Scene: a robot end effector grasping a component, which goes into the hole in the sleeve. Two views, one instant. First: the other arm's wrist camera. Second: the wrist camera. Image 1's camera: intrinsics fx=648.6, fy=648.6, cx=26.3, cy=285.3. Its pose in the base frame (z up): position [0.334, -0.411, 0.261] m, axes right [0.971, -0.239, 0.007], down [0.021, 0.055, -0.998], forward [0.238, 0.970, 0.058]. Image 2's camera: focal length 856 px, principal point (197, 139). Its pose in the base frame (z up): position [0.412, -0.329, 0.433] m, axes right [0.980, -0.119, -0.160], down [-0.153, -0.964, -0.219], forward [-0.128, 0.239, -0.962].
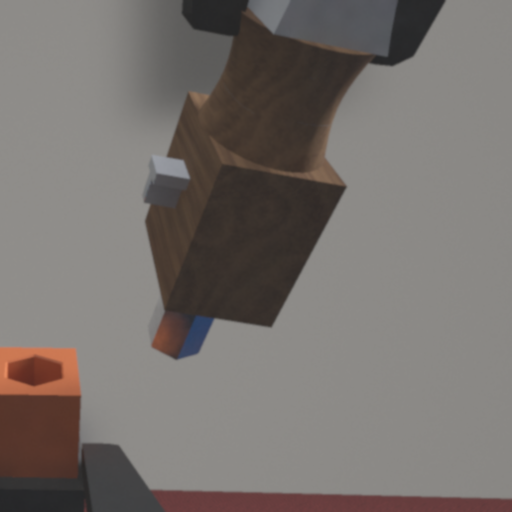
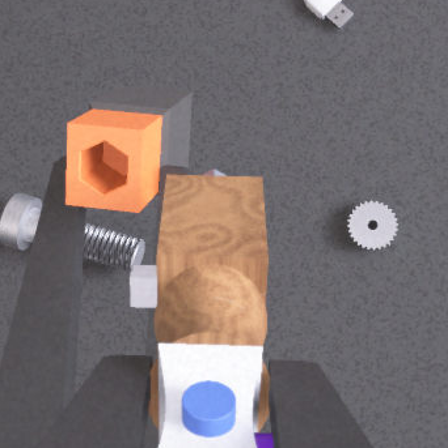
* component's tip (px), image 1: (172, 341)
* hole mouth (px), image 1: (34, 369)
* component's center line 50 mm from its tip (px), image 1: (279, 87)
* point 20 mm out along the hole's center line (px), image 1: (35, 273)
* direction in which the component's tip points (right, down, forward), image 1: [-0.18, 0.79, 0.59]
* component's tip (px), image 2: (213, 189)
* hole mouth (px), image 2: (103, 168)
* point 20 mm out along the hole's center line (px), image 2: (73, 191)
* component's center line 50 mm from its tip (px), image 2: (210, 354)
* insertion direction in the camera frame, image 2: [0.19, -0.20, 0.96]
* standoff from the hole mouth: 6.6 mm
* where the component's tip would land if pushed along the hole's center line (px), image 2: (219, 181)
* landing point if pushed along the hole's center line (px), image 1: (169, 372)
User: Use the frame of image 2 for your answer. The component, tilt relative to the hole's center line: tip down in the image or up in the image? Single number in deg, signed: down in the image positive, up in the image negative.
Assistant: -16
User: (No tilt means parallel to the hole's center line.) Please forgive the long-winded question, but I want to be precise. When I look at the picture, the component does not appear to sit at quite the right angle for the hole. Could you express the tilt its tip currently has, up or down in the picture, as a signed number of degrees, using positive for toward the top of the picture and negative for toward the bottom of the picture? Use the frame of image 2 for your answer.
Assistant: +16°
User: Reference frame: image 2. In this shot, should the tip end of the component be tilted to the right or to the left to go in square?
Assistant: It should be tilted to the right.
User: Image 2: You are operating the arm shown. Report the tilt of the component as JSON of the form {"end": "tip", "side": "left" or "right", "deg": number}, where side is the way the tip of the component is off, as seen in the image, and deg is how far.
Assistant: {"end": "tip", "side": "left", "deg": 9}
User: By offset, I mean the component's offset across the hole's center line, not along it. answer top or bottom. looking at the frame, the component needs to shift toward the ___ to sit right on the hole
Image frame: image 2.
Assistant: top
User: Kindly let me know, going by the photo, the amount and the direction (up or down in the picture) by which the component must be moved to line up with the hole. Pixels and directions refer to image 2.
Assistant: Up, 1.8 mm
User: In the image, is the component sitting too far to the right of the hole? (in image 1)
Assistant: Yes
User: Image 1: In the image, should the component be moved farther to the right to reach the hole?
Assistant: No
